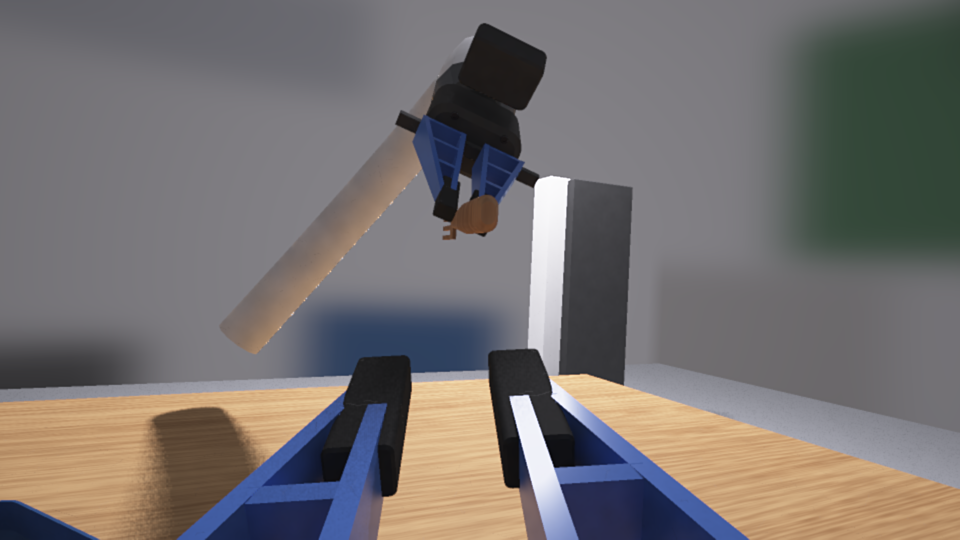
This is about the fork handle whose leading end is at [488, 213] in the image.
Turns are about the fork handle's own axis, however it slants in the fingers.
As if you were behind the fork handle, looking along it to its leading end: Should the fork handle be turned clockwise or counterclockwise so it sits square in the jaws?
Counterclockwise
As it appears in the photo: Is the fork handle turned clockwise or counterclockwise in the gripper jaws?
Counterclockwise
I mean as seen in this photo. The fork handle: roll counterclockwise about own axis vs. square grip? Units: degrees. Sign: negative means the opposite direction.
19
